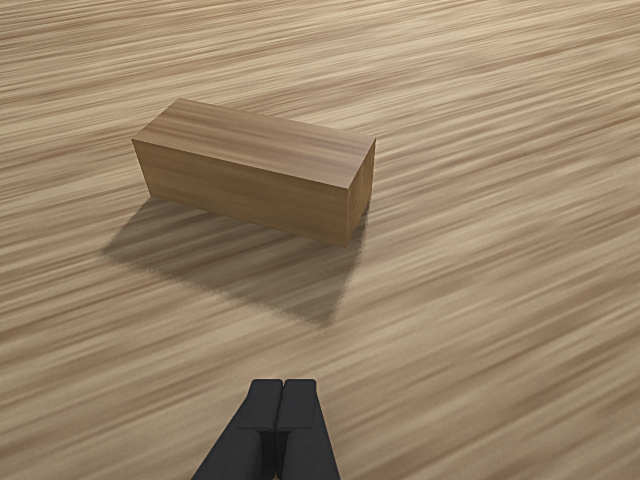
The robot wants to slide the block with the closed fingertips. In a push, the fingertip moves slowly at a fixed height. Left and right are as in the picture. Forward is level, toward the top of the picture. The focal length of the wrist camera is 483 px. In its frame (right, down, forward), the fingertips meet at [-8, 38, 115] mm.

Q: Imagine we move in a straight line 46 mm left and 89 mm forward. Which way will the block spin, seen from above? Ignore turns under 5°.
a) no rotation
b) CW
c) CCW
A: b

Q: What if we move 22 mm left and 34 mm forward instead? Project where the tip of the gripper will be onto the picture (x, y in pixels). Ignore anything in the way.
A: [215, 288]

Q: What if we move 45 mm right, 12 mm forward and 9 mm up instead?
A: [469, 334]
